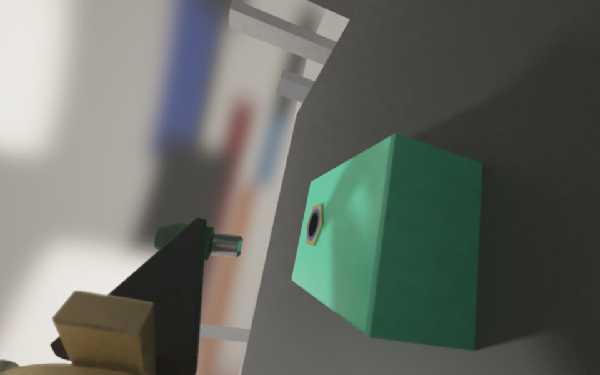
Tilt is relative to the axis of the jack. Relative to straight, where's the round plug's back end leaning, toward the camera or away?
It's leaning away from the camera.

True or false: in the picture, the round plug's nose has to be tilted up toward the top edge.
False

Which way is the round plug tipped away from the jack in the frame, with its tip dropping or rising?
rising

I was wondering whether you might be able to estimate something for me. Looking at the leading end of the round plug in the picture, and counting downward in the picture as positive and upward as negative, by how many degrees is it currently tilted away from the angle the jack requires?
-5.0°

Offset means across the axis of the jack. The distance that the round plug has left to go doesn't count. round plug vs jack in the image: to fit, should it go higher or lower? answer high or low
high

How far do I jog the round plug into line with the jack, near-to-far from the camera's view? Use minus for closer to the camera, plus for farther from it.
-15 mm

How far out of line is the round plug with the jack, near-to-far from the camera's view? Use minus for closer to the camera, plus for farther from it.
+15 mm
